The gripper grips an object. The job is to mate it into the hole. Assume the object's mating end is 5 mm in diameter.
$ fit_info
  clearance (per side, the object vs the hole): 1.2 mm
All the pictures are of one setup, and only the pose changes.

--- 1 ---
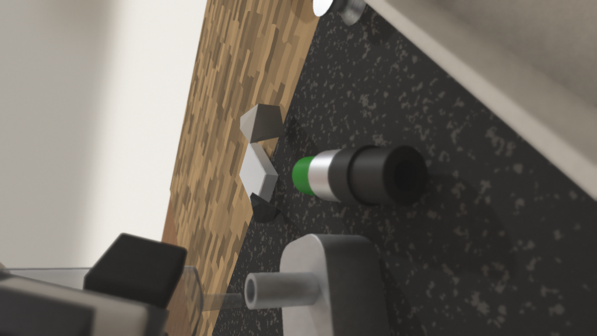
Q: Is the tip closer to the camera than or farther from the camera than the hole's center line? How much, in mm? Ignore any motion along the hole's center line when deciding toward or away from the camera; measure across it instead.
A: farther, 2.2 mm
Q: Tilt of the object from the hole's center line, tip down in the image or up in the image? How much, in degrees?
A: 0°
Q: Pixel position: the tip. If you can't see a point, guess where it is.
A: (240, 300)
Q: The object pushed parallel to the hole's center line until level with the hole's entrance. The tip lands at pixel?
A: (248, 300)

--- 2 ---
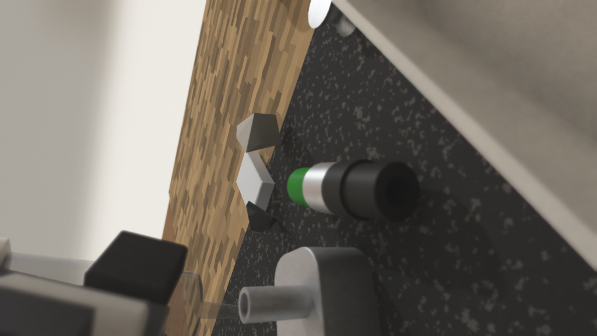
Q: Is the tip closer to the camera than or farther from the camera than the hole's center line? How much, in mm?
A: farther, 2.1 mm
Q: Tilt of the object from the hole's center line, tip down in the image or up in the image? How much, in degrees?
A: down, 6°
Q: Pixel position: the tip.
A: (236, 312)
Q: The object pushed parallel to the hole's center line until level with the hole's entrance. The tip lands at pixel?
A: (241, 311)

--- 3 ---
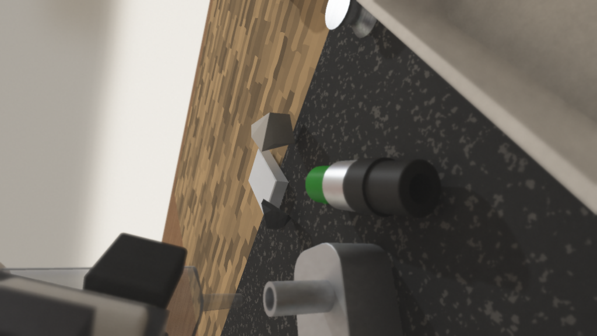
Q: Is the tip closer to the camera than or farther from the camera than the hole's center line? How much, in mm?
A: 0.0 mm
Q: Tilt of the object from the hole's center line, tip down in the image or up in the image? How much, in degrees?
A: 0°
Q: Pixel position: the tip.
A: (240, 300)
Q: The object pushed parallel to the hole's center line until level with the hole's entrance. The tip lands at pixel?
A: (269, 298)

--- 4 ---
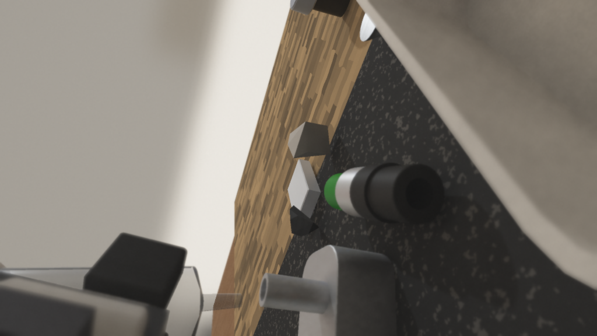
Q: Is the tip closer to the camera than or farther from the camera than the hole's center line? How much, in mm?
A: closer, 4.7 mm
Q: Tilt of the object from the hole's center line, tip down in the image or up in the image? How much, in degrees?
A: up, 9°
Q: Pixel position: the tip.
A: (240, 300)
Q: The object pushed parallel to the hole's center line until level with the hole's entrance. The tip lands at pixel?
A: (264, 303)

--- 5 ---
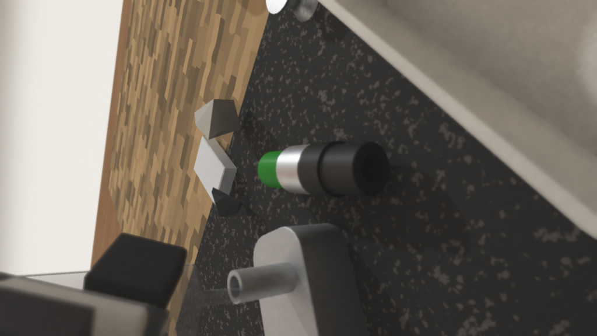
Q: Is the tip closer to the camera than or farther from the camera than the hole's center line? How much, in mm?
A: closer, 4.0 mm
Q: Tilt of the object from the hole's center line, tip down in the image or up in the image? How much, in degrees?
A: down, 4°
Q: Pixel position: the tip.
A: (238, 294)
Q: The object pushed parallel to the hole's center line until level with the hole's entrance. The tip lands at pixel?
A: (240, 294)

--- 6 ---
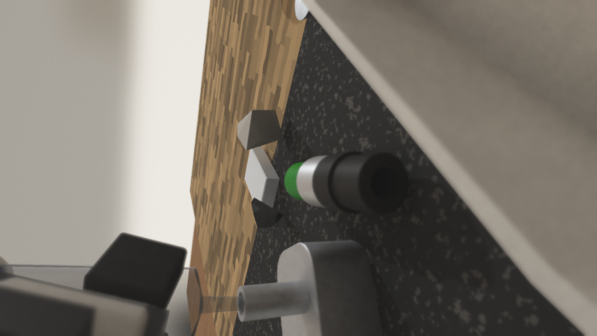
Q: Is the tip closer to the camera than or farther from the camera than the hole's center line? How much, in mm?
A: closer, 3.3 mm
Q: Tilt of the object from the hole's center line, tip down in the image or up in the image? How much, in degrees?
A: down, 4°
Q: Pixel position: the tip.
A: (240, 303)
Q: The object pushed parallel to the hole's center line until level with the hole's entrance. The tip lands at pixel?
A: (243, 303)

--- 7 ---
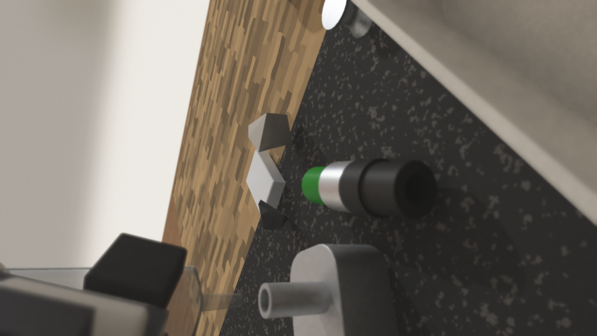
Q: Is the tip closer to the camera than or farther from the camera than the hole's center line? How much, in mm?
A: closer, 0.2 mm
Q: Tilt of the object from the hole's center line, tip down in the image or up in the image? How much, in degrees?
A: 0°
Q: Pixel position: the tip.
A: (240, 300)
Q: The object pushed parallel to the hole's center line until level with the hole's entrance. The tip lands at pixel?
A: (264, 299)
